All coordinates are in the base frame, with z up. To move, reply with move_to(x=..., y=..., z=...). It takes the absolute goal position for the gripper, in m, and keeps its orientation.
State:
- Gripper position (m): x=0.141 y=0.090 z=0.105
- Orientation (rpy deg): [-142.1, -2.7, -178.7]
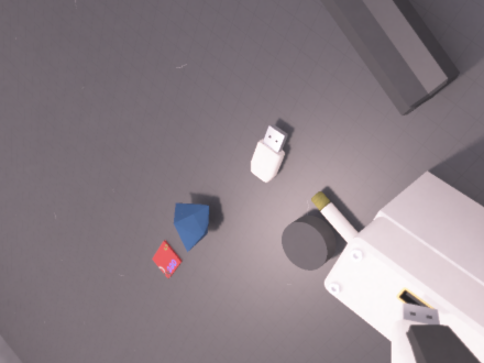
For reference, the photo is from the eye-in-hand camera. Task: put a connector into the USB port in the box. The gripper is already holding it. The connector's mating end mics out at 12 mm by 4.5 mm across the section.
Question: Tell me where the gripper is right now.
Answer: x=0.141 y=0.090 z=0.105

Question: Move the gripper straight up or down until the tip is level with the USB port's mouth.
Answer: move_to(x=0.141, y=0.090, z=0.101)
